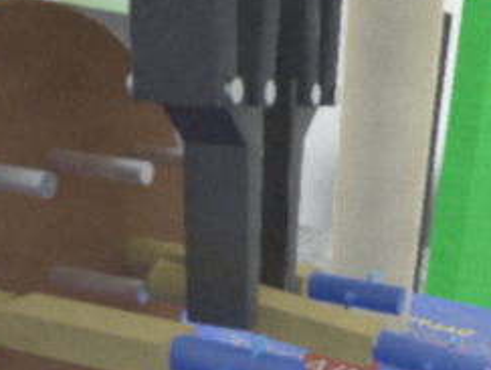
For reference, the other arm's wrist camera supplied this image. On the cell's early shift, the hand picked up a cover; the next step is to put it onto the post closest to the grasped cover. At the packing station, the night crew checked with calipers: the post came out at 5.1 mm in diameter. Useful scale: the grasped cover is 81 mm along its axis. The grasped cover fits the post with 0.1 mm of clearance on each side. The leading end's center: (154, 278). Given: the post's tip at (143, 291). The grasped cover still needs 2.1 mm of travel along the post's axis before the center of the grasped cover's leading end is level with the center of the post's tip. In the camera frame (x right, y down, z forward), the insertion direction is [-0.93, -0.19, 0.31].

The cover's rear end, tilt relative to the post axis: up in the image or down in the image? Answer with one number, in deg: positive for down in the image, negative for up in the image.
5

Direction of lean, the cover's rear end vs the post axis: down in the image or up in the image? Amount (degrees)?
Down, 5°

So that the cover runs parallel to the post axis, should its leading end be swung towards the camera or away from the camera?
Away

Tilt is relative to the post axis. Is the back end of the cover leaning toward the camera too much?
No

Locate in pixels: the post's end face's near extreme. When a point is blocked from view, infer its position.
(138, 290)

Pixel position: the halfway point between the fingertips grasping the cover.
(242, 314)

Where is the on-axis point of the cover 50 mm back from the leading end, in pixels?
(351, 336)

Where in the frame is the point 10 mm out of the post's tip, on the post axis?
(179, 299)

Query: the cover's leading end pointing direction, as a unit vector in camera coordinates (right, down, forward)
[-0.95, -0.28, 0.15]

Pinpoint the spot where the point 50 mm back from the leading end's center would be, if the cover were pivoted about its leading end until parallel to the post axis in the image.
(348, 315)

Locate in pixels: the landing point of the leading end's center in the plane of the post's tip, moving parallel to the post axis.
(147, 277)

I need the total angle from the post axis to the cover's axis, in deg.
11°
